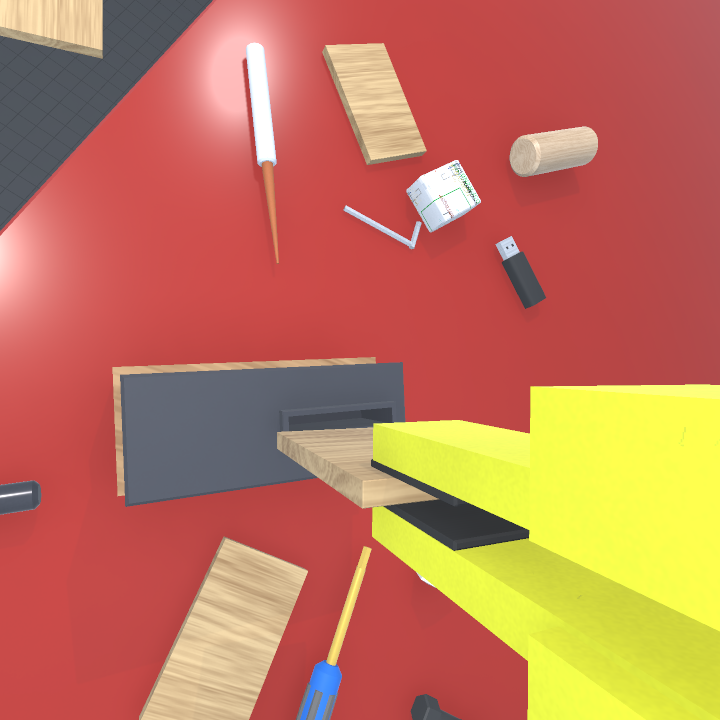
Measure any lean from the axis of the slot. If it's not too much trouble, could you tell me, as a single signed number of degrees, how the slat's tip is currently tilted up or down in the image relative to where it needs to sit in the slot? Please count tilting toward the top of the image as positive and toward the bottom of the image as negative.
+2°
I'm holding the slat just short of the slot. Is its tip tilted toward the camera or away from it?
Away from the camera.
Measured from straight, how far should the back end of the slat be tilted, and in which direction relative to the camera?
2°, away from the camera
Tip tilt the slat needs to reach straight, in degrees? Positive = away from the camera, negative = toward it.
-2°
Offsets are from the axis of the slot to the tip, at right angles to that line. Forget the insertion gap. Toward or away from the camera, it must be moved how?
Away from the camera
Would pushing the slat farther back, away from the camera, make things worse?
No
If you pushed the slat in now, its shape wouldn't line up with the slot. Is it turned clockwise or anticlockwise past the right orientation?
It's turned clockwise past it.
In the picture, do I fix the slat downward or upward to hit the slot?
Fix it upward in the picture.
